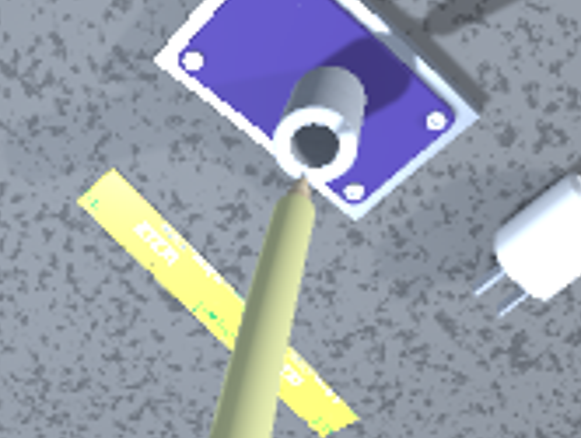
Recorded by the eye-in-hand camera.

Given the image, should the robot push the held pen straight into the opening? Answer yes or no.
Yes. It's lined up and straight, so guide it straight in.
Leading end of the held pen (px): [304, 173]
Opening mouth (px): [314, 146]
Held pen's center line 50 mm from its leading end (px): [277, 277]
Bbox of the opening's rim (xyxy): [289, 123, 339, 168]
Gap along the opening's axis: 17 mm
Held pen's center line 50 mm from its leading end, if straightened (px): [276, 276]
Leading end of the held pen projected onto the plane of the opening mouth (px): [312, 147]
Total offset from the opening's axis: 1 mm
